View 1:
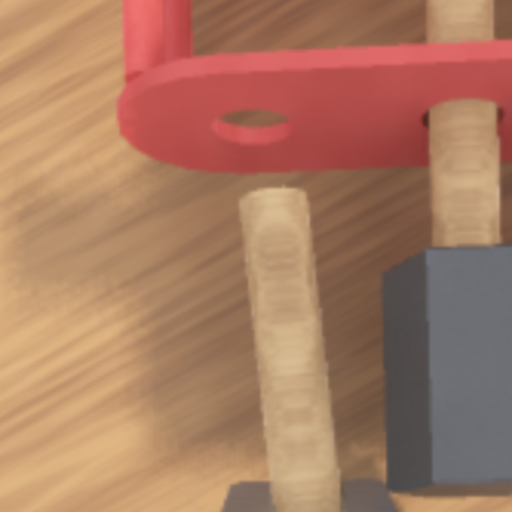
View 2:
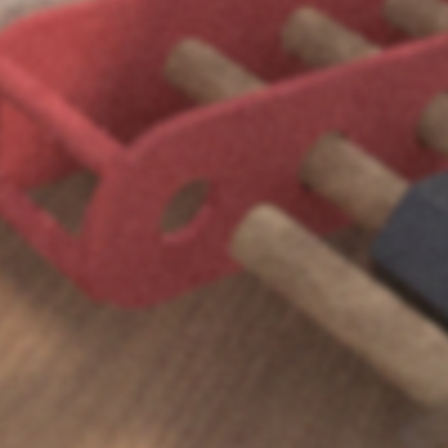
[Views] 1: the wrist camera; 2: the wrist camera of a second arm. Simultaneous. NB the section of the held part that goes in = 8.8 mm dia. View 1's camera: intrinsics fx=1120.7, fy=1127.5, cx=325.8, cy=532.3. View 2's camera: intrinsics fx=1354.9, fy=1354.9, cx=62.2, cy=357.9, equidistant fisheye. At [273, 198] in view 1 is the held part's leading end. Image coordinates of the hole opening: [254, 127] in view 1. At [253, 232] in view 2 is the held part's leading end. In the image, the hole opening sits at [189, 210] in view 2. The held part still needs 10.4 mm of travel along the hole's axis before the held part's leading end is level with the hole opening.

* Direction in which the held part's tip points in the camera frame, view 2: [-0.65, -0.58, 0.50]
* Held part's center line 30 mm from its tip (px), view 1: [299, 430]
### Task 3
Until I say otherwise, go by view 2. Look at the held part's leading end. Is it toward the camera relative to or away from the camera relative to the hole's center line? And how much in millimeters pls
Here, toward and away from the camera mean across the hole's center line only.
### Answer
Away, 0.5 mm
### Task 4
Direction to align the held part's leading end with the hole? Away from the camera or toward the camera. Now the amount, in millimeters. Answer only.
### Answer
Toward, 0.5 mm
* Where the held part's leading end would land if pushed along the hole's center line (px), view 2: [204, 194]
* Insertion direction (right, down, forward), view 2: [-0.58, -0.57, 0.58]
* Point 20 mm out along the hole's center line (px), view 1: [256, 277]
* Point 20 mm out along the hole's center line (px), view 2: [284, 287]
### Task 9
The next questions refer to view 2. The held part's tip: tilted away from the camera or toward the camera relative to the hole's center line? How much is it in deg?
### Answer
Toward, 6°
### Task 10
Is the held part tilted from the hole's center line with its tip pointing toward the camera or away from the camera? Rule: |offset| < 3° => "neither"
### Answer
Toward
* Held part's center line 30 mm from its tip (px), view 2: [418, 358]
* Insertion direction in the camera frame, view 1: [-0.02, -1.00, 0.06]
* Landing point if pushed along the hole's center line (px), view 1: [271, 119]
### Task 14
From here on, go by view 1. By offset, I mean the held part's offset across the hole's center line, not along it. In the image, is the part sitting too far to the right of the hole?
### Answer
Yes
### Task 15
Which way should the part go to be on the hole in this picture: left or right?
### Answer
left
